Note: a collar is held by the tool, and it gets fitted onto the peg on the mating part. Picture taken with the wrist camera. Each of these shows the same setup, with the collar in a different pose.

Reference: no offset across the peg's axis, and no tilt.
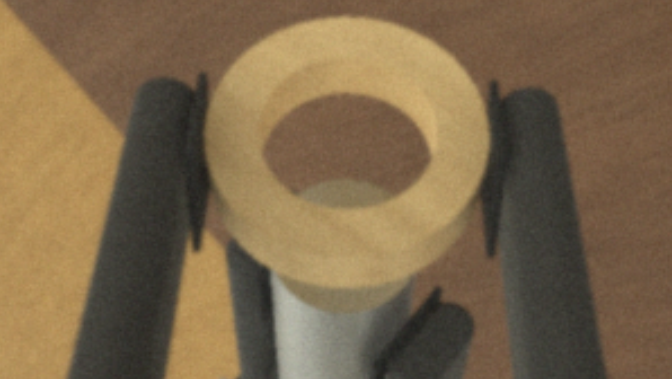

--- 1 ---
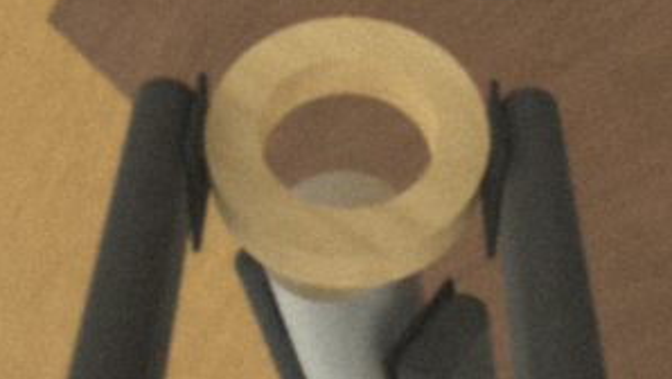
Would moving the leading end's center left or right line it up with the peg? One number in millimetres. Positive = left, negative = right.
3.7

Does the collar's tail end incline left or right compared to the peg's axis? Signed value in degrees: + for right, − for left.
8
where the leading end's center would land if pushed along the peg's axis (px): (364, 233)
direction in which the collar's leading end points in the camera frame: [-0.06, 0.58, 0.81]

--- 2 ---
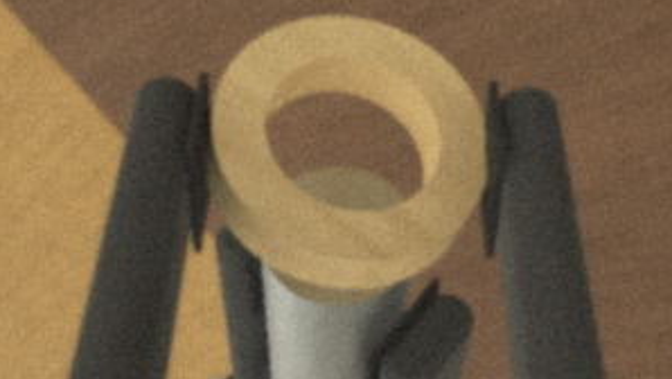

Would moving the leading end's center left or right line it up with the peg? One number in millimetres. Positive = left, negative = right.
0.1

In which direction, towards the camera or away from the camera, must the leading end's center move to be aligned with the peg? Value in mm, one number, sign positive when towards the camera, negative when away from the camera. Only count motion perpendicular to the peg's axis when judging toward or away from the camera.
2.2

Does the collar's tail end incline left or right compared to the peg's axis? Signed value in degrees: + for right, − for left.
11
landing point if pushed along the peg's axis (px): (339, 218)
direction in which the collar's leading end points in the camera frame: [-0.26, 0.55, 0.79]

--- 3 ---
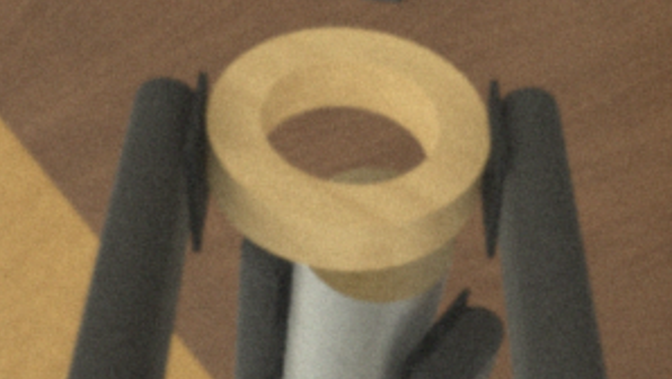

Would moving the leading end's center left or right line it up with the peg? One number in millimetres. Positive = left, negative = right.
-5.3

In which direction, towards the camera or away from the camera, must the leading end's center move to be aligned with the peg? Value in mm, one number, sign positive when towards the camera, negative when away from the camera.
1.4
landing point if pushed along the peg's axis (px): (337, 217)
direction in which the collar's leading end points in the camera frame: [-0.12, 0.75, 0.65]

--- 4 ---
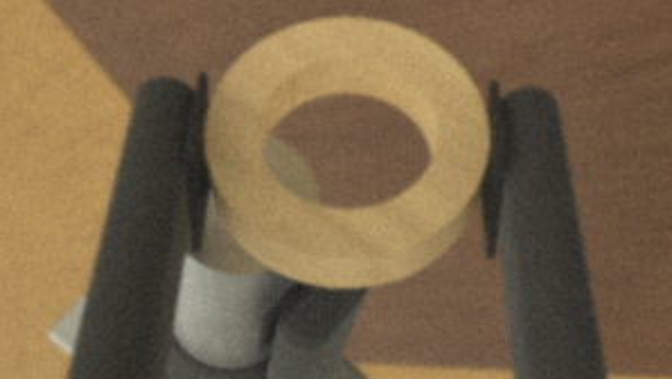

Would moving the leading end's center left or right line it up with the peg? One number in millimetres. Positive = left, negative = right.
12.2

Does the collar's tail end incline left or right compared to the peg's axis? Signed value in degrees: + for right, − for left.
-6
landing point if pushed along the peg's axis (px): (334, 209)
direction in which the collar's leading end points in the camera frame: [-0.06, 0.58, 0.81]

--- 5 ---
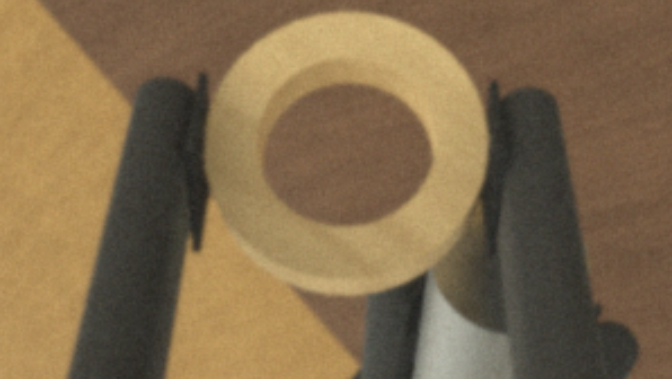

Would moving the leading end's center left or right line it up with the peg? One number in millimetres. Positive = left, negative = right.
-21.7

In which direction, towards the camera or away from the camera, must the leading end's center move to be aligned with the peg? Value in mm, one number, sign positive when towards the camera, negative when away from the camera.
5.4

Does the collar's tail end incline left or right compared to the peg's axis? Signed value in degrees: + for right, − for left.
-1
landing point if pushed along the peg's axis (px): (347, 199)
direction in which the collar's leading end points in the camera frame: [-0.02, 0.40, 0.92]

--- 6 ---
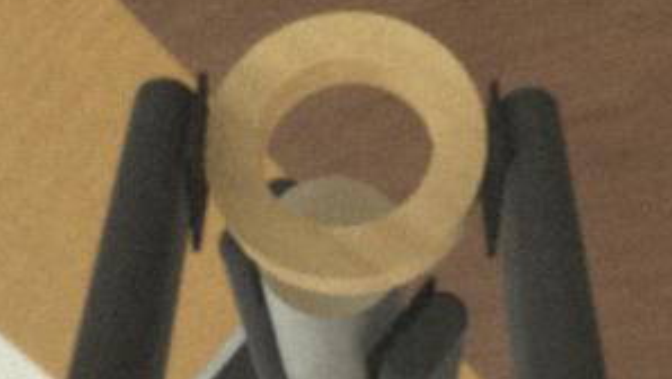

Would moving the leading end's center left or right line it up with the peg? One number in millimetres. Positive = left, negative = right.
3.4

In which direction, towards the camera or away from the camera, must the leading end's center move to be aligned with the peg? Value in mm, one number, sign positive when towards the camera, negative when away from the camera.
3.1

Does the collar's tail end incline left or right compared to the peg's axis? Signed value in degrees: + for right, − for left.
-3
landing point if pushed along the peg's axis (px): (354, 221)
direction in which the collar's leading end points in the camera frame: [0.03, 0.40, 0.92]

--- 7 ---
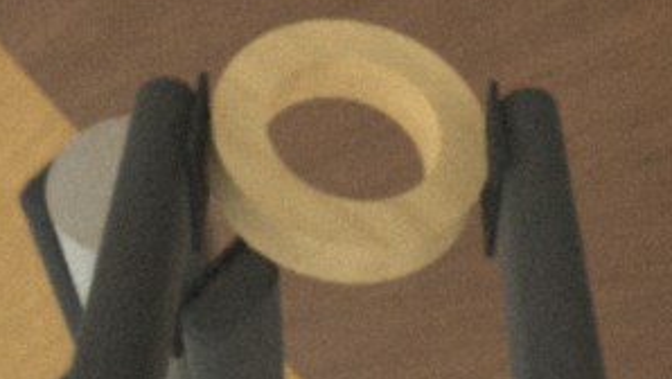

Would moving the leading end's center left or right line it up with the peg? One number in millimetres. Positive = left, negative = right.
26.3

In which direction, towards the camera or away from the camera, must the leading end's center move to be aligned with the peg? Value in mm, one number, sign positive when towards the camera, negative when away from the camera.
-6.3

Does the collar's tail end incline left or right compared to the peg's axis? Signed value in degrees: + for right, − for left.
11
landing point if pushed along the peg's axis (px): (340, 200)
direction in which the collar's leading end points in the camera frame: [-0.24, 0.63, 0.73]
